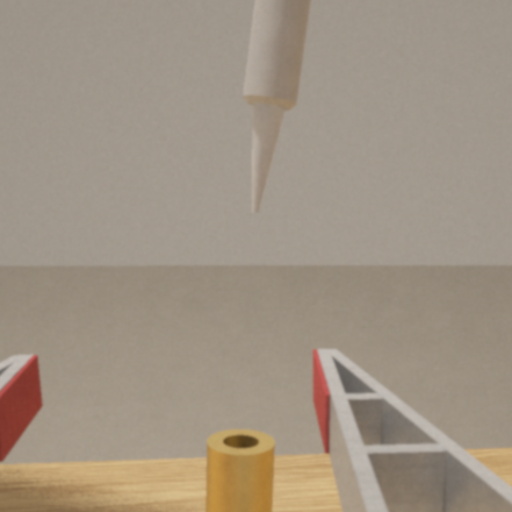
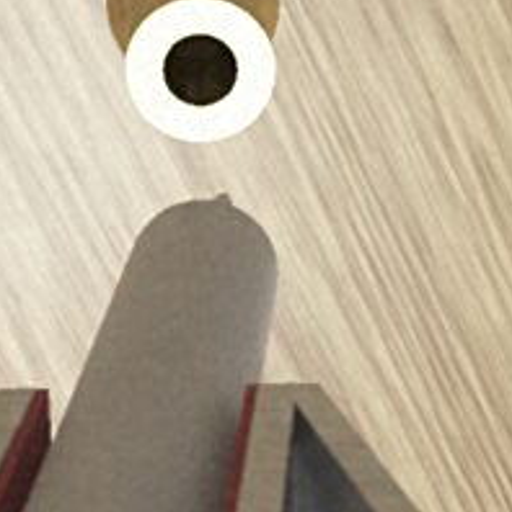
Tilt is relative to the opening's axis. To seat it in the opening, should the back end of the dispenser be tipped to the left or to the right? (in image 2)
right
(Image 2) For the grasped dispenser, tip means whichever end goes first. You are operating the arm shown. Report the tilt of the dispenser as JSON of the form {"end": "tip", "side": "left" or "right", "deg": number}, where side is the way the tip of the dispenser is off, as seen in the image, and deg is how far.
{"end": "tip", "side": "right", "deg": 6}
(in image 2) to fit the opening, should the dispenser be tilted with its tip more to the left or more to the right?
left
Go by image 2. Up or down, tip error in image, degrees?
Down 4°
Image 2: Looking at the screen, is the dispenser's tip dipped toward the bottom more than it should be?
Yes
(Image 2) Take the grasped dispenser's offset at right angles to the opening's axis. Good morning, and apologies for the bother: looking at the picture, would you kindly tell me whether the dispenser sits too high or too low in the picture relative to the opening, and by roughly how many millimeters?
Too high, by 1.6 mm
